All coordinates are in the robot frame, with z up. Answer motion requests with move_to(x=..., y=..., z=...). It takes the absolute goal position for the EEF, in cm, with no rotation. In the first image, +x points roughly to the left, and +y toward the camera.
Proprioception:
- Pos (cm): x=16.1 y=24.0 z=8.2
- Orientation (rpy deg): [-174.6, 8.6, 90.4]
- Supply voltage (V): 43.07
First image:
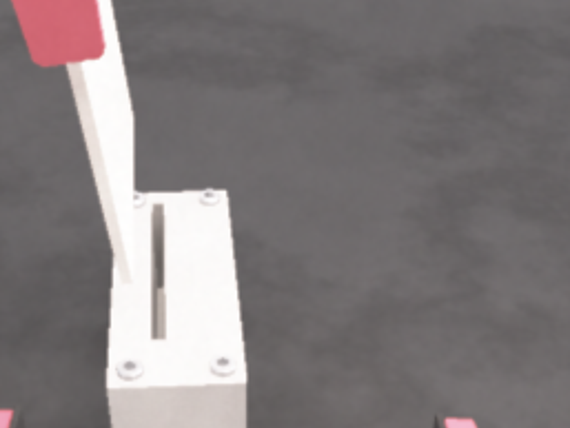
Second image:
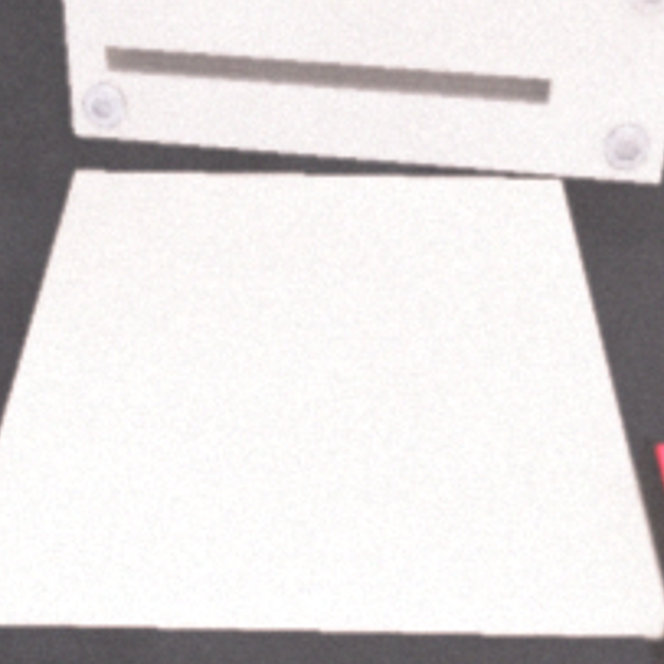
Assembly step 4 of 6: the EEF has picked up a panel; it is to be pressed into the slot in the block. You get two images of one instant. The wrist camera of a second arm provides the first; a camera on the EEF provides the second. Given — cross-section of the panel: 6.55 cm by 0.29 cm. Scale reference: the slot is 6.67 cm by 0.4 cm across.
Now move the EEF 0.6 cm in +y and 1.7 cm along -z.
move_to(x=16.1, y=24.6, z=6.5)
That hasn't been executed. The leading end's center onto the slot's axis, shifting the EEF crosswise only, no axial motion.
move_to(x=15.4, y=23.7, z=8.2)
